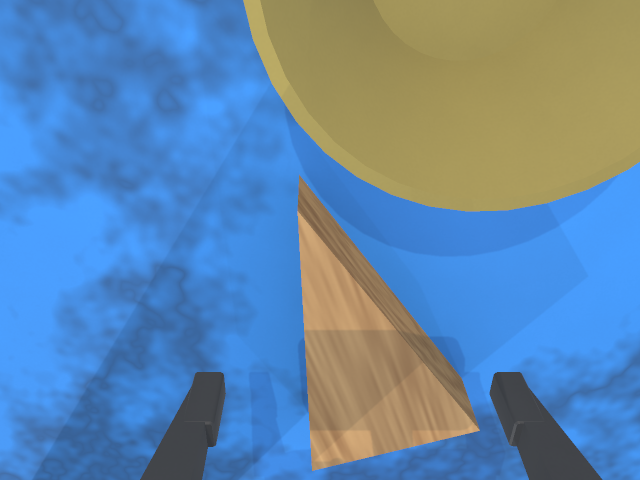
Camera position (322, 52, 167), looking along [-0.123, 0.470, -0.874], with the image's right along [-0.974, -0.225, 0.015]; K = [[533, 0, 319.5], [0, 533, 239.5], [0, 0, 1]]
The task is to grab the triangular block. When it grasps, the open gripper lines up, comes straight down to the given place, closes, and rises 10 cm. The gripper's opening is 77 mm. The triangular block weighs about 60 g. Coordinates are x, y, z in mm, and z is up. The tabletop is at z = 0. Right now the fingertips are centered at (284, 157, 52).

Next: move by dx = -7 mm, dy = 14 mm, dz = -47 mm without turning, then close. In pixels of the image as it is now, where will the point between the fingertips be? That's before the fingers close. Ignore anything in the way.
(357, 323)

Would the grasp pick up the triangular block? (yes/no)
yes

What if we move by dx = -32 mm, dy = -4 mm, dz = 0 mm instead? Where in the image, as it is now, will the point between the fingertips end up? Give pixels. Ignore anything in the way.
(467, 391)

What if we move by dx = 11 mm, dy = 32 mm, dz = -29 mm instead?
(300, 383)
